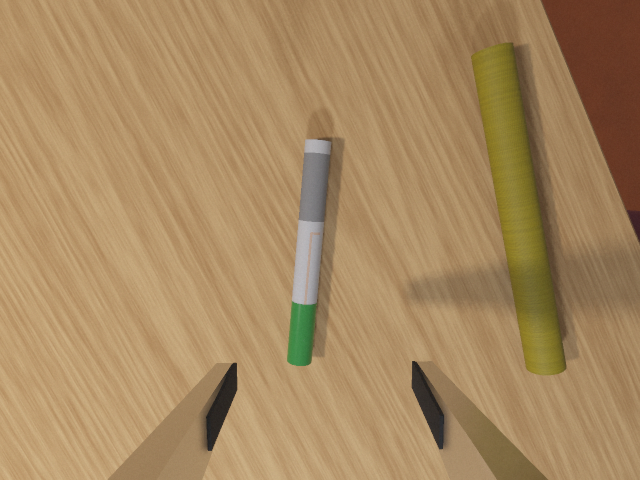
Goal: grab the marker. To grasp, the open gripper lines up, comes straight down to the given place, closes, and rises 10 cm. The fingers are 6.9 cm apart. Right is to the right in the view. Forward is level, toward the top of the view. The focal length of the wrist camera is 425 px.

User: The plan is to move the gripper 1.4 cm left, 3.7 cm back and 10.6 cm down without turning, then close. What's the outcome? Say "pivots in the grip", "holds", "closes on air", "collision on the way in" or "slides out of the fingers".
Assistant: holds
